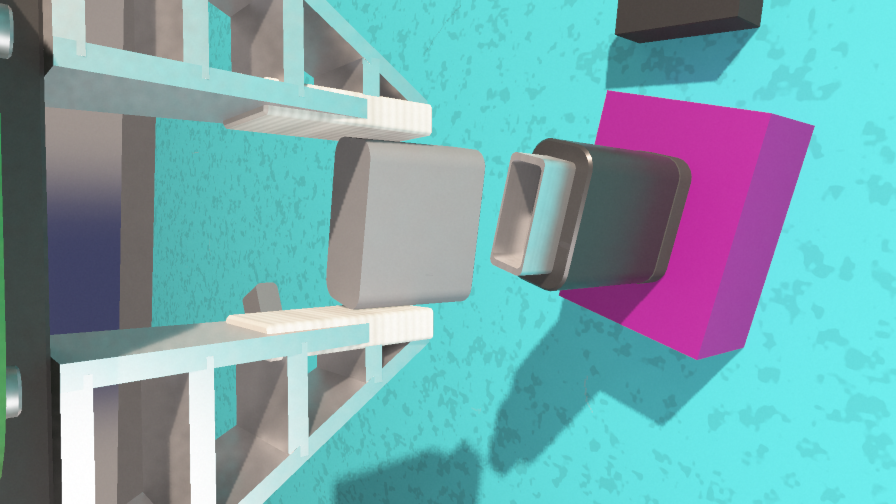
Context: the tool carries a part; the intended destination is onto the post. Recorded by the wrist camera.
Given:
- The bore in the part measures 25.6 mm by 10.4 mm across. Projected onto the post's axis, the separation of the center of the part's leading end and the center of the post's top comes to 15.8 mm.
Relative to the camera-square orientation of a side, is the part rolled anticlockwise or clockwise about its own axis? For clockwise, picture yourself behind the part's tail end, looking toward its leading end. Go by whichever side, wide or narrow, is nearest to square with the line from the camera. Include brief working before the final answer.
Across its leading end, its midline runs from [450, 295] to [466, 148]
Square to the camera, that would run from [457, 297] to [458, 148]
So it's rolled about 10° clockwise
Answer: clockwise
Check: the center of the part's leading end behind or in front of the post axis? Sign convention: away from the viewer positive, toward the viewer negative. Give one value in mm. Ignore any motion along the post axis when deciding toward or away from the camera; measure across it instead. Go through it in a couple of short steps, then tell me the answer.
Leading end at [457, 223], post at [516, 214]
Gap along the axis ≈ 15.8 mm
Pushed straight on, it lands at [513, 224]
Its miss has a component of 2.0 px away from the viewer
Scale that way ≈ 3.46 px/mm
Offset = 2.0 / 3.46 = 0.6 mm
Answer: 0.6
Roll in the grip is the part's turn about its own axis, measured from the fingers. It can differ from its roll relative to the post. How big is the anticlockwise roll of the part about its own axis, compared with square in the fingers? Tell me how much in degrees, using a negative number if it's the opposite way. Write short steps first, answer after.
Across its leading end, its midline runs from [450, 295] to [466, 148]
Square in the fingers, that would run from [458, 298] to [457, 148]
So it's rolled about 11° clockwise
Answer: -11
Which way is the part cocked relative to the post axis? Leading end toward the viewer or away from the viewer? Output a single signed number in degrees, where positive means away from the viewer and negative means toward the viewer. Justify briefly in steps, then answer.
If it were straight, the part would be seen about 49° from end-on
It's seen about 55° from end-on
Its tail end leans 55 - 49 = 6° away from the viewer, so its leading end points toward the viewer
Answer: -6
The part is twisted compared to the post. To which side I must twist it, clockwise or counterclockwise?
Clockwise
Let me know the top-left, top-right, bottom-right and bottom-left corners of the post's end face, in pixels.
[512, 150], [546, 159], [520, 277], [489, 263]
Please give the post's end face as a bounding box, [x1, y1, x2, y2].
[489, 150, 546, 277]
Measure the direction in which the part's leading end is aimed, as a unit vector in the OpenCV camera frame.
[0.82, -0.02, 0.57]
